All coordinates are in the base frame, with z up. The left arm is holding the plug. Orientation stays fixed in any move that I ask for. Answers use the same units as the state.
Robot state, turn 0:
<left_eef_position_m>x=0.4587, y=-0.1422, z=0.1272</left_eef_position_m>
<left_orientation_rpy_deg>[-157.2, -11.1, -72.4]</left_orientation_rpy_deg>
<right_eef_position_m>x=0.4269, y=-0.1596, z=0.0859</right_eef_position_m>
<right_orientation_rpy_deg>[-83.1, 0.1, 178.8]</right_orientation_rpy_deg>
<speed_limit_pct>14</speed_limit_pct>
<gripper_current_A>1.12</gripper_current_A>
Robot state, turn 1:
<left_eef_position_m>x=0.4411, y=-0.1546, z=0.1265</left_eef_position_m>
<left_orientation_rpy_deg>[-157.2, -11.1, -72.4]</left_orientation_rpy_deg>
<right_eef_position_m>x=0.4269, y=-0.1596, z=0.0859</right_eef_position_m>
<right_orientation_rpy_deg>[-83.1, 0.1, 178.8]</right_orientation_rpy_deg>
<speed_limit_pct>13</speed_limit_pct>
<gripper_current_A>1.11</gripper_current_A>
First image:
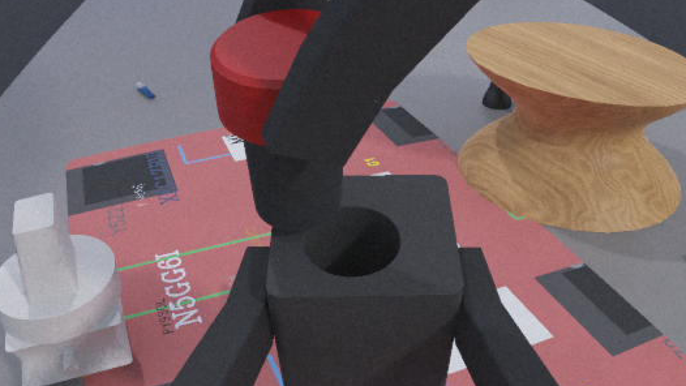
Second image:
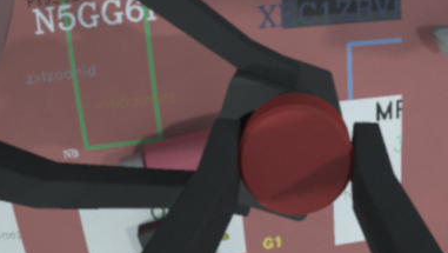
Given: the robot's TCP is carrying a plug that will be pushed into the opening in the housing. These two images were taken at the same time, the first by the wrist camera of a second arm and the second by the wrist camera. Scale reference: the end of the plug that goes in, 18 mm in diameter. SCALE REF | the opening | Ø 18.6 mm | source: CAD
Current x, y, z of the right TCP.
x=0.4269, y=-0.1596, z=0.0859
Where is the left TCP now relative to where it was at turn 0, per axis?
x=-0.0176, y=-0.0124, z=-0.0007
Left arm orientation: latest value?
[-157.2, -11.1, -72.4]
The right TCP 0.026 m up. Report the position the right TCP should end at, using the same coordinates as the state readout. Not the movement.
x=0.4269, y=-0.1596, z=0.1119
